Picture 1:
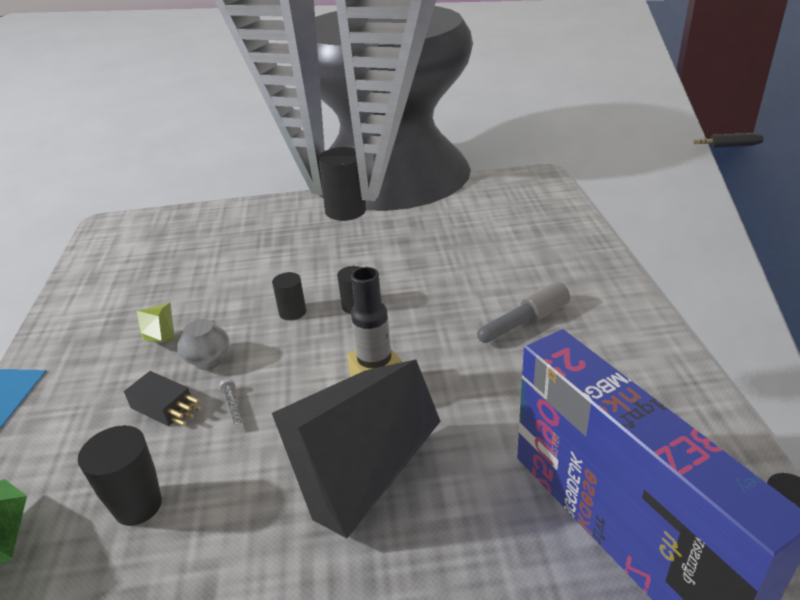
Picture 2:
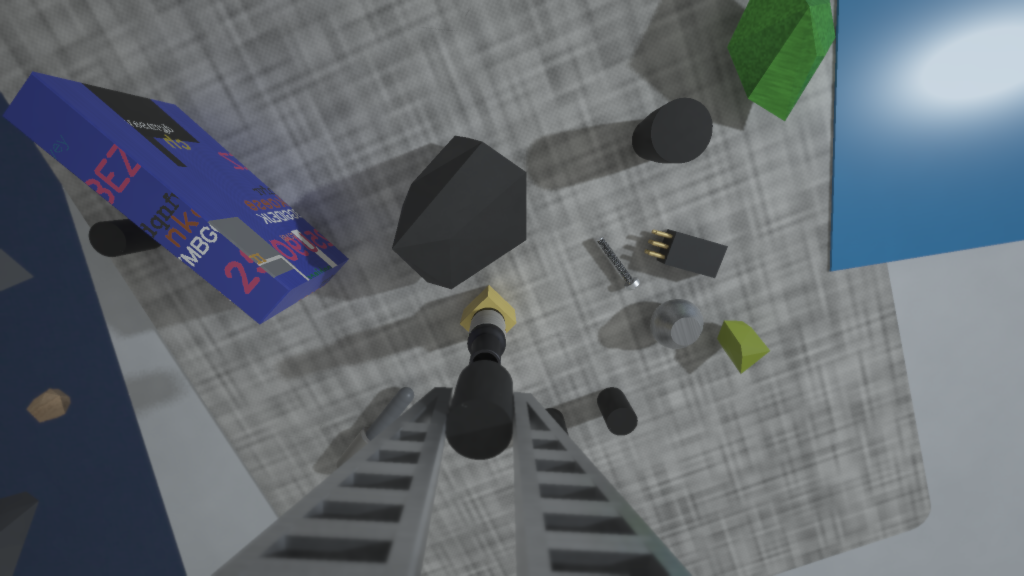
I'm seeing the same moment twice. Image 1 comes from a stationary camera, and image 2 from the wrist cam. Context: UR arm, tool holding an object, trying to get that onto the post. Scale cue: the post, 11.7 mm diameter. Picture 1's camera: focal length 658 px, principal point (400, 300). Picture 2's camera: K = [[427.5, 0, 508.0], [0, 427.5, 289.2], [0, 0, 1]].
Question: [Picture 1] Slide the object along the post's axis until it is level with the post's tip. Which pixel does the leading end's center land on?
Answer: (355, 286)
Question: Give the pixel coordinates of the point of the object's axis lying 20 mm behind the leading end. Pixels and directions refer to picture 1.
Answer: (341, 161)
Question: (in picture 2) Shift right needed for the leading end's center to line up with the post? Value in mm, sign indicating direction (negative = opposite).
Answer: -1
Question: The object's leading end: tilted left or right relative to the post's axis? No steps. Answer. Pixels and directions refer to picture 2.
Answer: Right
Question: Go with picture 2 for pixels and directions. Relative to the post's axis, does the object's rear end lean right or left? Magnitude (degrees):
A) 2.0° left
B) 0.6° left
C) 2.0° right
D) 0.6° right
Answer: A
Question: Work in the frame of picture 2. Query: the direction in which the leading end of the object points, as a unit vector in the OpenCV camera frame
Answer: [0.01, -0.24, 0.97]
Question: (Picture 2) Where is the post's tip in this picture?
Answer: (485, 364)
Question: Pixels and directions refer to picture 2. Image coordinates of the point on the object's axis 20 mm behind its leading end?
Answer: (479, 425)
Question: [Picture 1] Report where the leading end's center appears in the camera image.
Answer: (345, 211)
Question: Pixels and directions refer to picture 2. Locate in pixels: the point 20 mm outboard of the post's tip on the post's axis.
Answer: (483, 391)
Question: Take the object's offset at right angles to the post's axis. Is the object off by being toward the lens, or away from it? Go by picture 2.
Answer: Toward the lens, 9 mm.
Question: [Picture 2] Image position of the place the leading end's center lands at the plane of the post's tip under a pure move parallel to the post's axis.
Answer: (488, 340)
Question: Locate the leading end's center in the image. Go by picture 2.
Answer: (485, 385)
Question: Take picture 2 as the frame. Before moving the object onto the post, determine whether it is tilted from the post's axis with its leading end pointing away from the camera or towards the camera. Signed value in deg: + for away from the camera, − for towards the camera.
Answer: +0.1
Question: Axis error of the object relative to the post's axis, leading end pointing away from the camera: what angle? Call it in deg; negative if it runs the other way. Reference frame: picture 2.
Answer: +0.1
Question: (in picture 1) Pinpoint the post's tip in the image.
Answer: (364, 273)
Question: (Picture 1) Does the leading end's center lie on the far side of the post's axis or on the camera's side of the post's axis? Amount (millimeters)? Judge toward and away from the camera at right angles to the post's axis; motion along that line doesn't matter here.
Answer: Camera's side, 8 mm
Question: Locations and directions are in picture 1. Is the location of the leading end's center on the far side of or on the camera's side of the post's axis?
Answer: Camera's side
